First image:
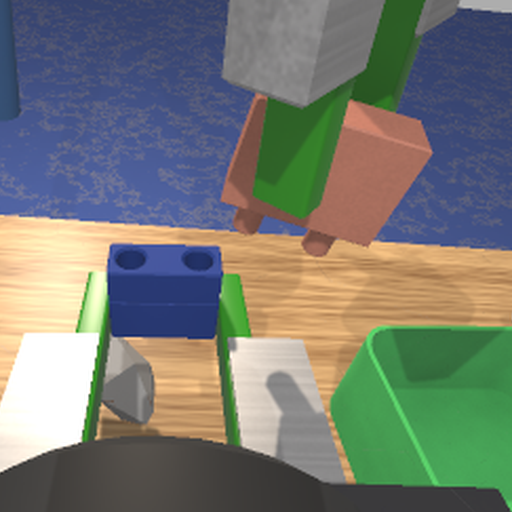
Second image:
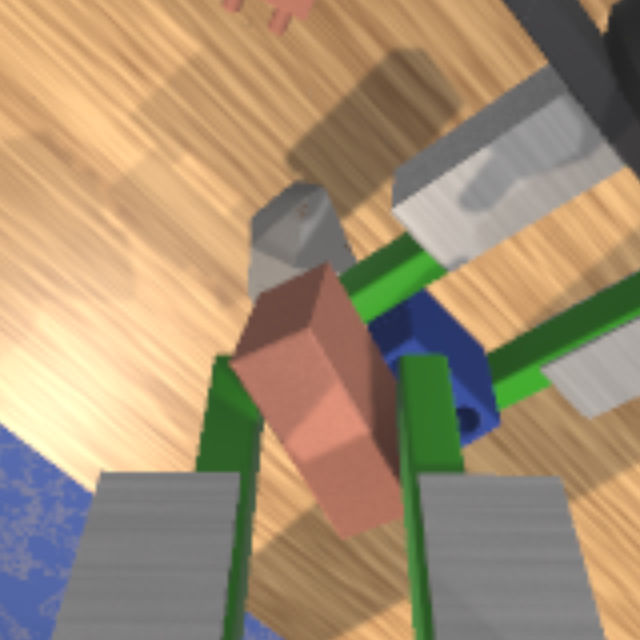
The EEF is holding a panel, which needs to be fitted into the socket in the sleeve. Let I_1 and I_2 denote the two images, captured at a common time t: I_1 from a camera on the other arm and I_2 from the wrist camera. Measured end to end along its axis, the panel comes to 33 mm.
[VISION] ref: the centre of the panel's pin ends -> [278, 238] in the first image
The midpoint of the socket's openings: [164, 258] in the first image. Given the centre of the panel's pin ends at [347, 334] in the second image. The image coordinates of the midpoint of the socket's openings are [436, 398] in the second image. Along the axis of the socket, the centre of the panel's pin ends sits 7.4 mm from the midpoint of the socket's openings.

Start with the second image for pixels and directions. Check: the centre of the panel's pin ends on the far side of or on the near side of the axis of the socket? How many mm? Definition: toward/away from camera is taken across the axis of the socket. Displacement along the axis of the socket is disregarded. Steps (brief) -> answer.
The second image: leading end at [347, 334], socket at [436, 398]
The first image: leading end at [278, 238], socket at [164, 258]
Let g be the gap along the axis, d the offset away from the second image's camera, and s the offset to the right in the second image
s ≈ -14.7 mm
In the second image it looks -12.3 mm out along the axis: 0.65 g + 0.76 d + 0.05 s = -12.3
In the first image it looks 26.1 mm across the axis (right is positive): -0.82 d - 0.58 s = 26.1
Solving: g = 7.3 mm, d = -21.4 mm
Answer: Near side, 21.4 mm

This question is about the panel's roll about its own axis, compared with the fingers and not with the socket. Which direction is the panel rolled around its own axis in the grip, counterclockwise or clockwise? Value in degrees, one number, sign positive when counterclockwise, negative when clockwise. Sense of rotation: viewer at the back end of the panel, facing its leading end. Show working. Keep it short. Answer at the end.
Across its leading end, its midline runs from [332, 341] to [363, 328]
Square in the fingers, that would run from [329, 333] to [365, 335]
So it's rolled about 29° counterclockwise
Answer: 29

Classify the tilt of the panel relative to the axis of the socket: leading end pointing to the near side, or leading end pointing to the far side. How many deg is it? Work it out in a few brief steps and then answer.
Leading end at [347, 334]
30 mm back along its center line: [328, 430]
If it were straight, that would be at [349, 460]
The difference has a component of 28.4 px to the near side
At about 5.3 px/mm, that's 28.4 / 5.3 = 5.4 mm
Its back end leans asin(5.4 / 30) = 10° that way, so its leading end points to the far side
Answer: Far side, 10°

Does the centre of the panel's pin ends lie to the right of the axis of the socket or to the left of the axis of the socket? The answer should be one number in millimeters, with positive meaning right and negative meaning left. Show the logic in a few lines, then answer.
Leading end at [347, 334], socket at [436, 398]
Gap along the axis ≈ 7.4 mm
Pushed straight in, it lands at [347, 309]
Its miss has a component of 81.5 px left
Scale that way ≈ 5.55 px/mm
Offset = 81.5 / 5.55 = 14.7 mm
Answer: -14.7

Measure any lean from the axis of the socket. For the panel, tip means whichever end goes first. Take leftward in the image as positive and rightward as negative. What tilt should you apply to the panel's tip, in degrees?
5°

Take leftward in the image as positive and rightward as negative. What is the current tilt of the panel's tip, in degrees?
-5°

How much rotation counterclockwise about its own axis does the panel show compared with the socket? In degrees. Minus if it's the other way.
-12

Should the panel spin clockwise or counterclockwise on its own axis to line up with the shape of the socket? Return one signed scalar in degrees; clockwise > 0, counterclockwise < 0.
-12
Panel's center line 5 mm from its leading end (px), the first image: [286, 221]
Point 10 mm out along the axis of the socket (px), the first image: [165, 225]
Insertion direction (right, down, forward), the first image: [0.00, 0.76, 0.66]
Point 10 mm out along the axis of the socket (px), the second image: [441, 434]
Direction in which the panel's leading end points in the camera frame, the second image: [0.12, -0.43, 0.90]
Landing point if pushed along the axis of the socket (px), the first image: [273, 261]
